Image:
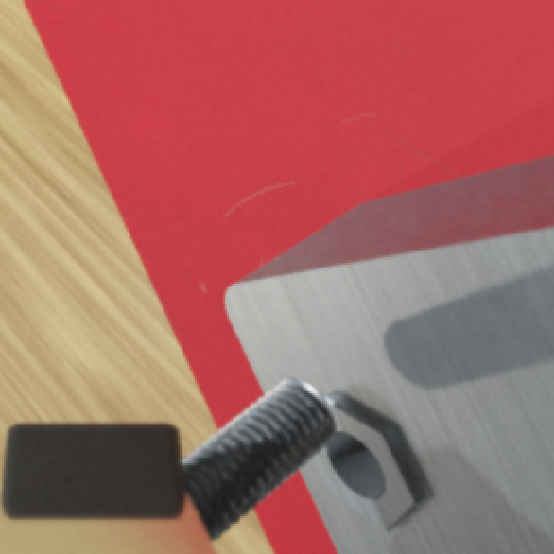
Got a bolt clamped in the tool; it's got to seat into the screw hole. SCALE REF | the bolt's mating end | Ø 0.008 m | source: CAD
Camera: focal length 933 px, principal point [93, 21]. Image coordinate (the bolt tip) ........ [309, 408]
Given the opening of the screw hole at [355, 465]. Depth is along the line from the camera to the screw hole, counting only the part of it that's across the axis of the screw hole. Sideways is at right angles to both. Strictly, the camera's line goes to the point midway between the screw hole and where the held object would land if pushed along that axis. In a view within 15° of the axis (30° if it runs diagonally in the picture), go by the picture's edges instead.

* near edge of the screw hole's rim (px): [371, 452]
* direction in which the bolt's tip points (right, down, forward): [0.77, -0.29, 0.56]
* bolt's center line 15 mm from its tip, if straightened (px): [215, 484]
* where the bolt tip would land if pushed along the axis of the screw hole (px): [344, 381]
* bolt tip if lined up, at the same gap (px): [321, 495]
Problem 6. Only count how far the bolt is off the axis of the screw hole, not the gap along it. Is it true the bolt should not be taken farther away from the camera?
No
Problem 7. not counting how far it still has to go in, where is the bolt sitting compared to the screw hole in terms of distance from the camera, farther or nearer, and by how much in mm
nearer, 8.7 mm
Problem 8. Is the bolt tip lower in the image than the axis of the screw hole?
no
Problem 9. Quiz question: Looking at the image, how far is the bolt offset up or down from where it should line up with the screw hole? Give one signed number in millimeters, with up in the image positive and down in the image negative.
+7.4 mm
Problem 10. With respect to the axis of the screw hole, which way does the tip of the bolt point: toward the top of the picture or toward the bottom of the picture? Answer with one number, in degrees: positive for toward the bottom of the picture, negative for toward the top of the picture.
-0.4
